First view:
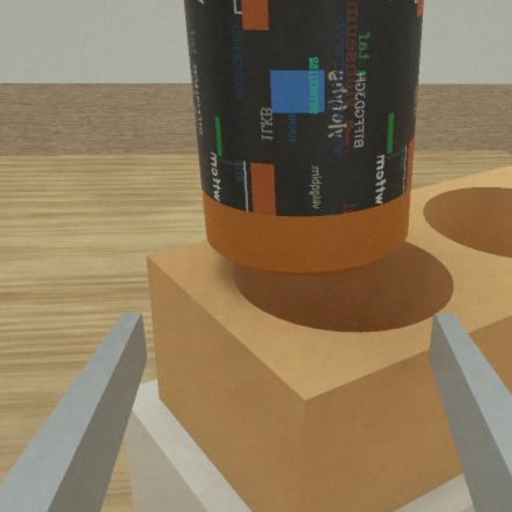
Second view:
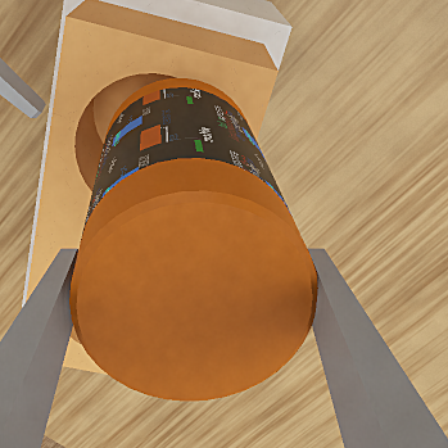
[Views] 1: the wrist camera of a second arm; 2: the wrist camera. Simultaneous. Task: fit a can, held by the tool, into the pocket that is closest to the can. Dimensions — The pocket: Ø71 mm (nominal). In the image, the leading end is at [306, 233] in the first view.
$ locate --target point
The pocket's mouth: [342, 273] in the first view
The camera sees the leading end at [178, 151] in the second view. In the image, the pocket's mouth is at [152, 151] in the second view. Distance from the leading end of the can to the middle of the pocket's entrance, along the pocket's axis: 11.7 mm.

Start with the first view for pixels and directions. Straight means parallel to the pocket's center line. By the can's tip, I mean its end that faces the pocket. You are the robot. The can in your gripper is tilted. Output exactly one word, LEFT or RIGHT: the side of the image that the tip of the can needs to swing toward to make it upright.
LEFT

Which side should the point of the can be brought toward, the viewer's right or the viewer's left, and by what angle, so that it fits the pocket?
The viewer's left, 3°

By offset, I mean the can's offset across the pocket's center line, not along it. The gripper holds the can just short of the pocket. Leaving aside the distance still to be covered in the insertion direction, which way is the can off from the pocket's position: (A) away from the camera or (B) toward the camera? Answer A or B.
A

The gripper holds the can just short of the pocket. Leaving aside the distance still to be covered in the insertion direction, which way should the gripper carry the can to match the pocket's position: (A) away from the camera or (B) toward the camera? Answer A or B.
B
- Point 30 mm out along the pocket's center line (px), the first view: [349, 185]
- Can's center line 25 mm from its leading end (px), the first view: [305, 157]
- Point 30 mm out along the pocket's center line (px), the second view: [148, 177]
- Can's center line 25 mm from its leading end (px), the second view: [180, 171]
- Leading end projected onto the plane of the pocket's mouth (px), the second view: [179, 142]
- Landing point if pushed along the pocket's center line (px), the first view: [305, 265]
